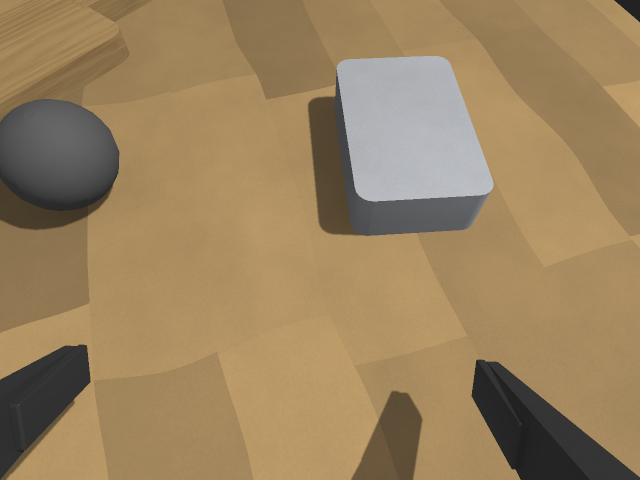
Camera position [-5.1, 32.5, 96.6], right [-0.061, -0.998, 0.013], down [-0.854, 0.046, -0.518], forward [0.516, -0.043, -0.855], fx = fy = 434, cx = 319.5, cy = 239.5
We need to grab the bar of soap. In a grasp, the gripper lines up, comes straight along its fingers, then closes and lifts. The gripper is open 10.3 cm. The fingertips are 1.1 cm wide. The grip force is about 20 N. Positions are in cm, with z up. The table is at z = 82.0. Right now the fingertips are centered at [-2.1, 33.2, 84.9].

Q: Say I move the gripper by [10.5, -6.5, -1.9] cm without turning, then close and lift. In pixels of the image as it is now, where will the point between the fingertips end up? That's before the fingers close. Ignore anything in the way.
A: [428, 131]

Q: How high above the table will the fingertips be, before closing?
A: 0.9 cm

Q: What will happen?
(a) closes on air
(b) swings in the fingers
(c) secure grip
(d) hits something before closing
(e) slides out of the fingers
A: c

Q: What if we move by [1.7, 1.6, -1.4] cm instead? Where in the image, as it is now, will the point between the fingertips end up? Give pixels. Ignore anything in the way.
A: [233, 329]

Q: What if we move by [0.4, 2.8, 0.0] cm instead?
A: [177, 360]

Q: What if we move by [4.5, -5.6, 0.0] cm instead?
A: [449, 220]

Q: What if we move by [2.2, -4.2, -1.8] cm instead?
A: [407, 311]

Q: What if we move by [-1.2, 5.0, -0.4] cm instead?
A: [90, 431]

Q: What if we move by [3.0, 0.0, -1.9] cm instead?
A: [283, 296]

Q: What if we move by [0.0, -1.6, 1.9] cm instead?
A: [344, 344]
